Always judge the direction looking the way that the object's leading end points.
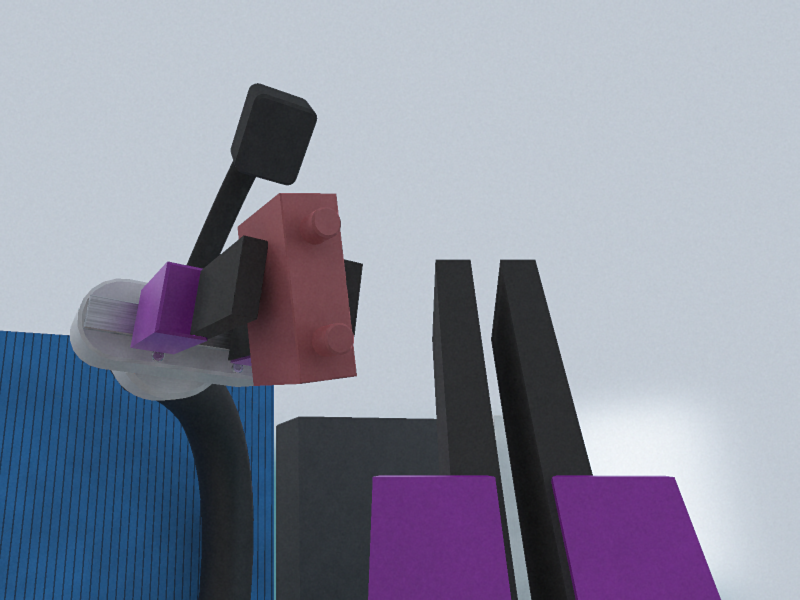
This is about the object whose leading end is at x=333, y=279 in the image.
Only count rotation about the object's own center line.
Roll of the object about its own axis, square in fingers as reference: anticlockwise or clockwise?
Clockwise
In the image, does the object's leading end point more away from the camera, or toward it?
Toward
